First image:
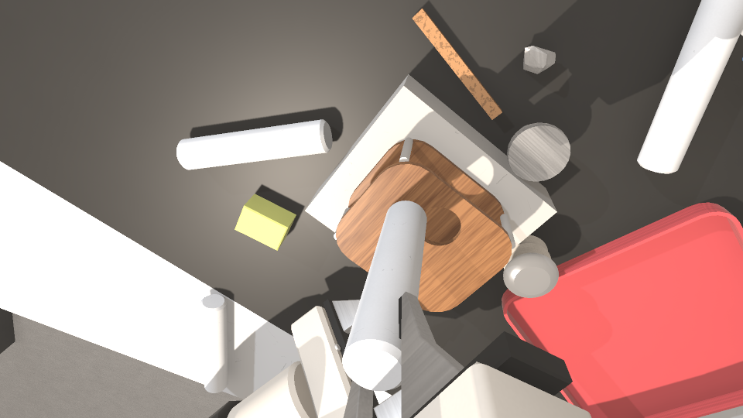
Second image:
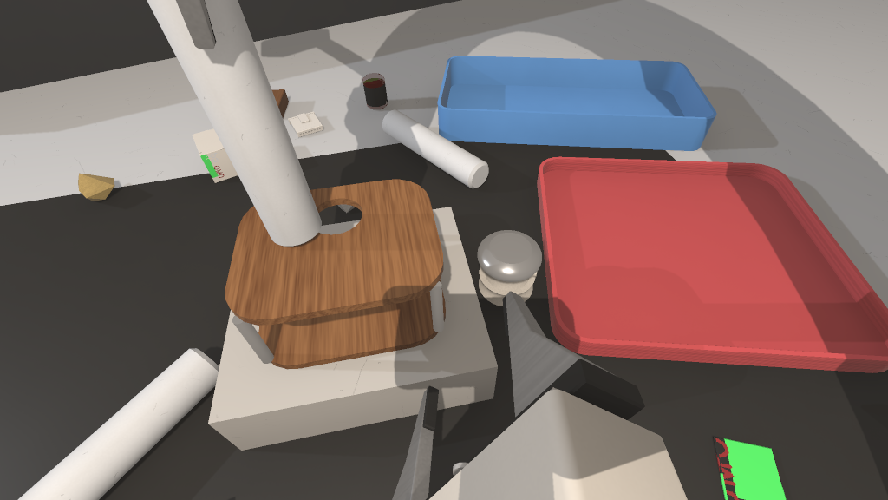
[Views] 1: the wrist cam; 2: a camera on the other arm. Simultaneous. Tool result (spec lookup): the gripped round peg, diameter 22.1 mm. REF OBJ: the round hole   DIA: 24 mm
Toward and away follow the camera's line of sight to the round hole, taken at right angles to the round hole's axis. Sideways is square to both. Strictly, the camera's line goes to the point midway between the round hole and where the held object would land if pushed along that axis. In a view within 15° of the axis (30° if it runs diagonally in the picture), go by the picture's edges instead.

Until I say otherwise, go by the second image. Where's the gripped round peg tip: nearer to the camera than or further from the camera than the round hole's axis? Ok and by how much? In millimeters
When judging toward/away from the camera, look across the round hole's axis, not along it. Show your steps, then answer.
The second image: leading end at (297, 231), round hole at (336, 215)
The first image: leading end at (406, 217), round hole at (438, 226)
Let g be the gap along the axis, d the offset away from the second image's camera, and s the offset to the right in the second image
s ≈ -17.9 mm
In the second image it looks -2.1 mm out along the axis: 0.75 g + 0.66 d + 0.04 s = -2.1
In the first image it looks -4.3 mm out along the axis: 0.5 g - 0.78 d + 0.37 s = -4.3
Solving: g = 0.5 mm, d = -2.7 mm
Answer: Nearer, 2.7 mm

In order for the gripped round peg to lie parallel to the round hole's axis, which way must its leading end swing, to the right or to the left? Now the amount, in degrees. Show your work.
Leading end at (297, 231)
50 mm back along its center line: (252, 130)
If it were straight, that would be at (256, 131)
The difference has a component of 3.7 px to the left
At about 3.03 px/mm, that's 3.7 / 3.03 = 1.2 mm
Its tail end leans asin(1.2 / 50) = 1° that way, so its leading end points to the right
Answer: Left, 1°

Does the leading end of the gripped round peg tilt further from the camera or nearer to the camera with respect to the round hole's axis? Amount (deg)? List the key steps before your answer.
If it were straight, the gripped round peg would be seen about 48° from end-on
It's seen about 50° from end-on
Its tail end leans 50 - 48 = 2° further from the camera, so its leading end points nearer to the camera
Answer: Nearer, 2°
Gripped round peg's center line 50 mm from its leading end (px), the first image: (395, 268)
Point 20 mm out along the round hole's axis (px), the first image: (437, 246)
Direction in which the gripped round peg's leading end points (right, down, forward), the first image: [0.17, -0.43, 0.89]
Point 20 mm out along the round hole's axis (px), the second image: (325, 181)
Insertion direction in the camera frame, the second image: [0.01, 0.68, 0.73]
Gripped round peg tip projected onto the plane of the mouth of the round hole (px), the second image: (297, 231)
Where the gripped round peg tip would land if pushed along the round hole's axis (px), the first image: (406, 217)
